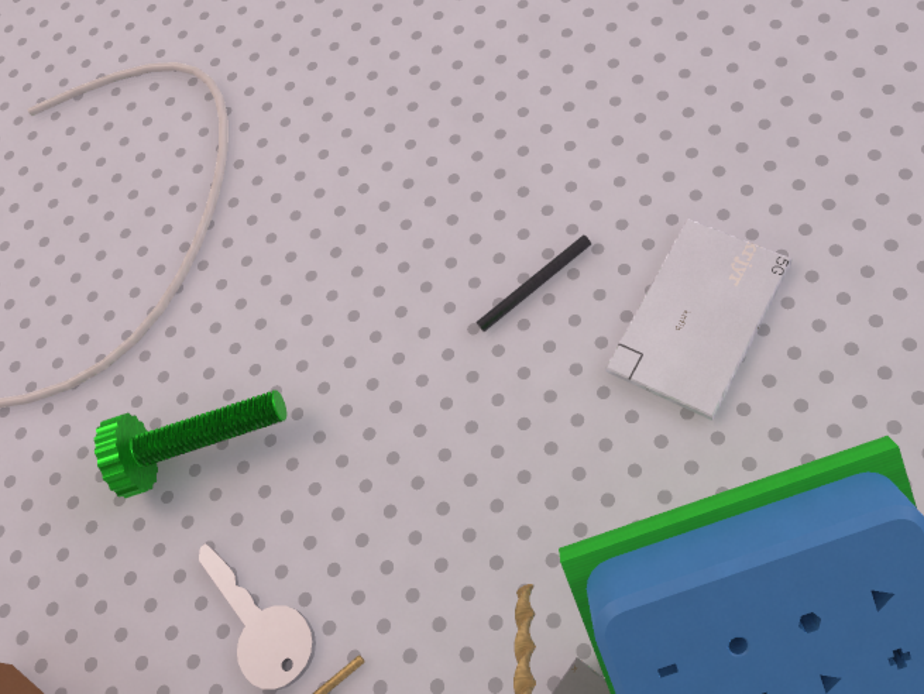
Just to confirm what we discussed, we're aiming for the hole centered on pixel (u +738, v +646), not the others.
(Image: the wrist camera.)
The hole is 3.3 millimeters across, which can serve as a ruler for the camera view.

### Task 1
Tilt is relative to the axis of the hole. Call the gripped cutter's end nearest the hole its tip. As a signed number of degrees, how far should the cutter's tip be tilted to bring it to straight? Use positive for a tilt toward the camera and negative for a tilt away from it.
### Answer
-3°
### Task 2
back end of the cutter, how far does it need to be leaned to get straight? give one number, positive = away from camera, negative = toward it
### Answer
-3°
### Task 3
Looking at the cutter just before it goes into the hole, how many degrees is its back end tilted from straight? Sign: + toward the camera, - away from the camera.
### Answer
-3°
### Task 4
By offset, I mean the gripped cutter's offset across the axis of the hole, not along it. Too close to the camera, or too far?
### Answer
Too close.
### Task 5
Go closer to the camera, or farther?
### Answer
Farther.
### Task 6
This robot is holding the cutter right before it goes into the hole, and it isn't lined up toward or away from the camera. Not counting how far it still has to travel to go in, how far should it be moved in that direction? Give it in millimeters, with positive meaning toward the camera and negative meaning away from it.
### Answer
-28.4 mm
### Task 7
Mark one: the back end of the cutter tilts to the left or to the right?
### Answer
left
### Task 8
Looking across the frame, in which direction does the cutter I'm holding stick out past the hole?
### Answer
To the left.
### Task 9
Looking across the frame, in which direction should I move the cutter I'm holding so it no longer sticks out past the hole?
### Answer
To the right.
